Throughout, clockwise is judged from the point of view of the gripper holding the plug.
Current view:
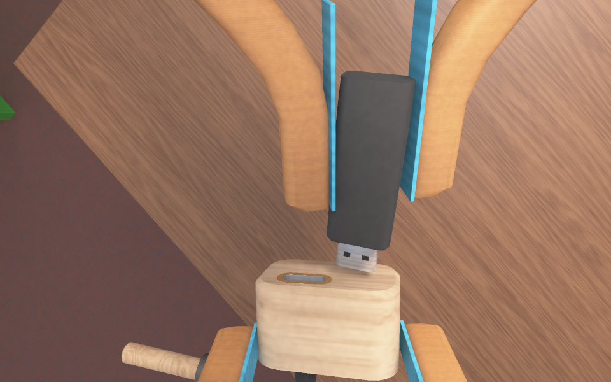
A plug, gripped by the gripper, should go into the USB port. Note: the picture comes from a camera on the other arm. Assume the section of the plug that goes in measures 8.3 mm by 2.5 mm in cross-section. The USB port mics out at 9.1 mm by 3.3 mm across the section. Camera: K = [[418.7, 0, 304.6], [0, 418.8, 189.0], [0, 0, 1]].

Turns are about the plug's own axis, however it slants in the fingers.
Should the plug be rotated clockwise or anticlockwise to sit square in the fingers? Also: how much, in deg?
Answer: anticlockwise, 25°
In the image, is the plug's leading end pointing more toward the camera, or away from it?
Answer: away
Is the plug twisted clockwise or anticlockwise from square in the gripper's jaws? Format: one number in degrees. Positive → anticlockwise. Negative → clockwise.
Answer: -25
